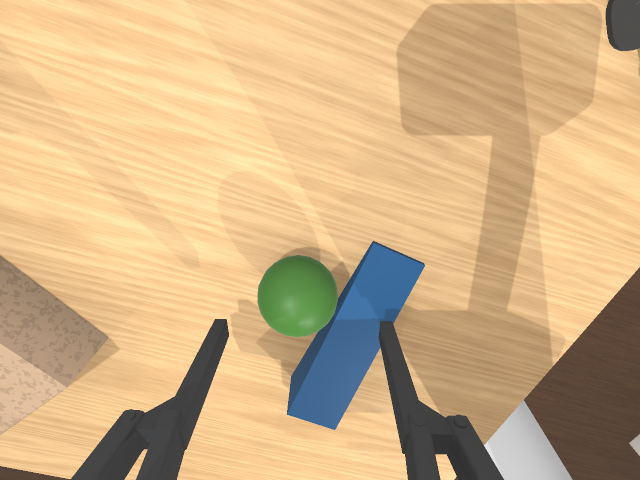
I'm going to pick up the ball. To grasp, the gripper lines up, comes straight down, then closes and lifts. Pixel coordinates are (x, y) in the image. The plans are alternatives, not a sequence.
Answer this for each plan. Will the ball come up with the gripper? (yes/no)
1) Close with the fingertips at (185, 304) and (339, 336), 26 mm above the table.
no
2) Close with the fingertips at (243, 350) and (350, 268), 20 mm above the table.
yes
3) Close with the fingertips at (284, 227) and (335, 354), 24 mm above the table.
yes
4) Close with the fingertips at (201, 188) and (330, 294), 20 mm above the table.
no
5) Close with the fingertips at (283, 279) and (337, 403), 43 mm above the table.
no
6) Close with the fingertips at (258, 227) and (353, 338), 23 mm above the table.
yes
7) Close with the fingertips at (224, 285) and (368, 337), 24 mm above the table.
yes
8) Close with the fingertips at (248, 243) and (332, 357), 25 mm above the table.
yes
